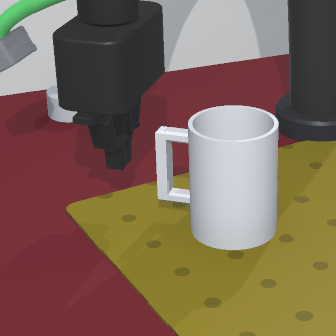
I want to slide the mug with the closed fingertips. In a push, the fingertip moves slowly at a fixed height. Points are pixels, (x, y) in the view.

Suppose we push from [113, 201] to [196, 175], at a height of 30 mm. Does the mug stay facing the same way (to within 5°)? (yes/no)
no
